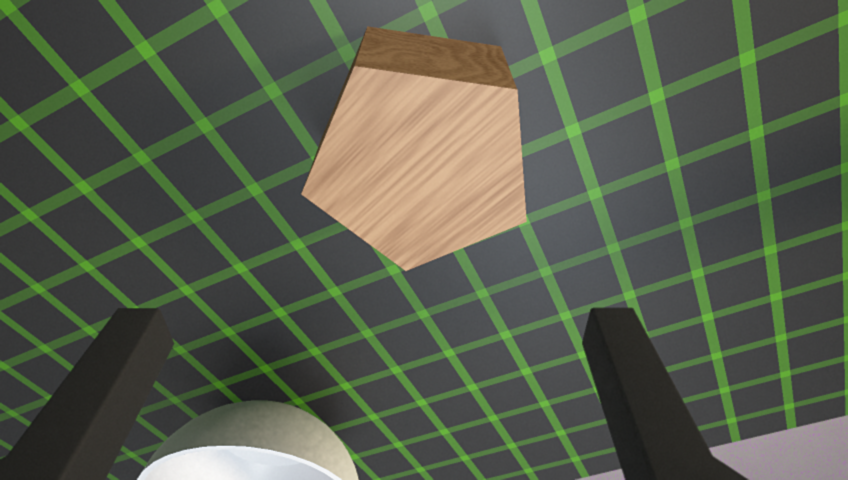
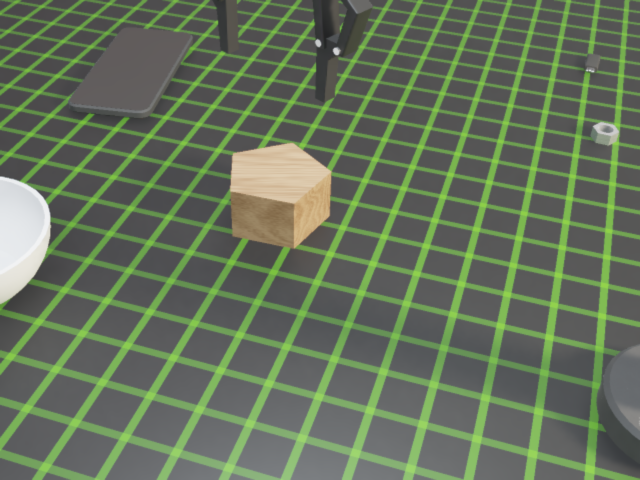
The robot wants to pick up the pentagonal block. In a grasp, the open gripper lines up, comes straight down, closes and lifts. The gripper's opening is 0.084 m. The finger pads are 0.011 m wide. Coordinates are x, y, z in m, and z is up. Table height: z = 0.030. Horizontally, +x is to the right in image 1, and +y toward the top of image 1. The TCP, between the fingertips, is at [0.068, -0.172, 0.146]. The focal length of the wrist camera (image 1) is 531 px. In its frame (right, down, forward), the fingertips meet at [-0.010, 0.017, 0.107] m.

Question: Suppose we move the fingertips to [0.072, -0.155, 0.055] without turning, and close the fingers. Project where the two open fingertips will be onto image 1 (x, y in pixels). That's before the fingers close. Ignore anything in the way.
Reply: [277, 81] and [540, 81]

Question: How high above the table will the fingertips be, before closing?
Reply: 0.025 m

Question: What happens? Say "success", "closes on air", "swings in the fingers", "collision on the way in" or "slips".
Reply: success

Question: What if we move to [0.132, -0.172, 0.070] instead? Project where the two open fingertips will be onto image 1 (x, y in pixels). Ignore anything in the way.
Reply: [464, 152] and [731, 152]

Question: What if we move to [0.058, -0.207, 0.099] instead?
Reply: [227, 296] and [497, 296]

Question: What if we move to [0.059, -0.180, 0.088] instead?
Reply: [219, 204] and [502, 203]

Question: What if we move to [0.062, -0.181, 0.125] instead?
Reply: [187, 288] and [533, 287]
